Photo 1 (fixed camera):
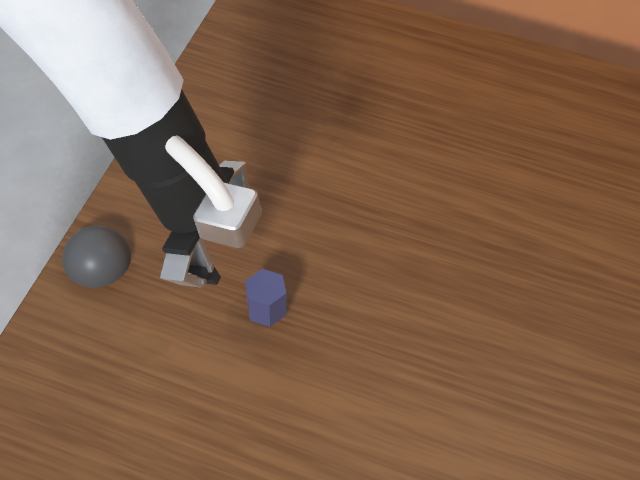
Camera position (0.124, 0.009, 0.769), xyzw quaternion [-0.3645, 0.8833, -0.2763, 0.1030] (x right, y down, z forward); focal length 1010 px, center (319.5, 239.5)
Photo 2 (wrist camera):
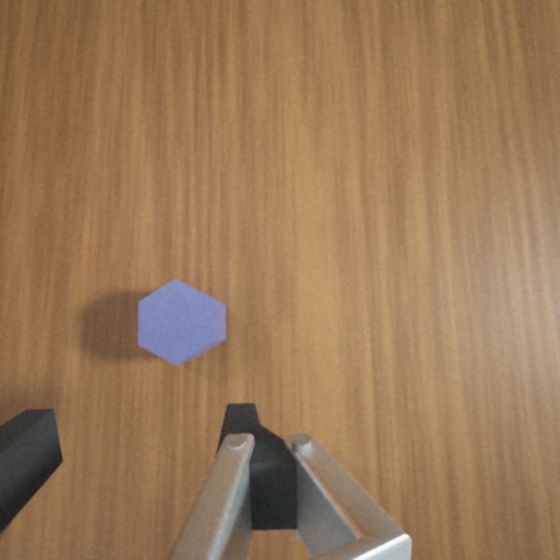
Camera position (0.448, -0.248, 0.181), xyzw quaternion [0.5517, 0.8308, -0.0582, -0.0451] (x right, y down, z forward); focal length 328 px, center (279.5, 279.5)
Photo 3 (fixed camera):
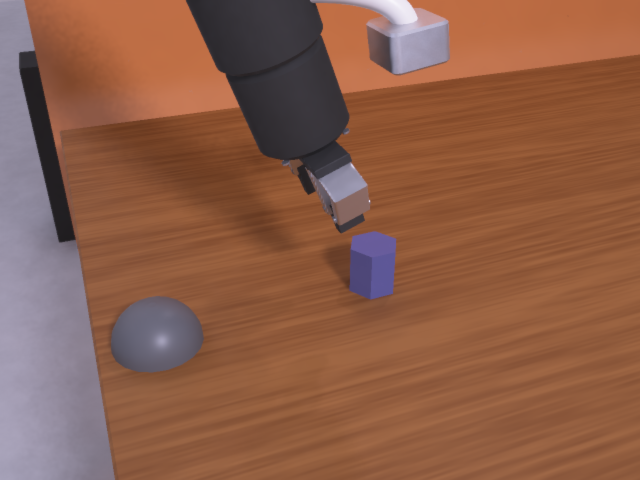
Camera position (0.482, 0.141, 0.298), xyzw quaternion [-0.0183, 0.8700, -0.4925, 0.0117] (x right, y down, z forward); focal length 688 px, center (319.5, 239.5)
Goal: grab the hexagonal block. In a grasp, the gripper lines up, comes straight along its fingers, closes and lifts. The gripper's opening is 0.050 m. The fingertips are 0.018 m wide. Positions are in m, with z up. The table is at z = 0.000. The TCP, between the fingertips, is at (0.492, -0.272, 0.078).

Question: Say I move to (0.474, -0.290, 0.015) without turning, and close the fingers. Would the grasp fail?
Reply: No

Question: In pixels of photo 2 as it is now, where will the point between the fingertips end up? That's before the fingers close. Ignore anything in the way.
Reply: (177, 344)

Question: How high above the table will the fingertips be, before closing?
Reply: 0.015 m

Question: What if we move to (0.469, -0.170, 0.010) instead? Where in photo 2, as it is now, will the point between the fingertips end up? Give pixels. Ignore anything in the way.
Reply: (404, 429)

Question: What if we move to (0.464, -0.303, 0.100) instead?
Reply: (45, 301)

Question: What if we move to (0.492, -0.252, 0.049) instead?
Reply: (220, 431)

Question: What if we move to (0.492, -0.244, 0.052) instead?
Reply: (239, 441)

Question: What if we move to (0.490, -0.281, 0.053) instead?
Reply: (150, 399)

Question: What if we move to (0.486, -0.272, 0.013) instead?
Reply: (201, 380)
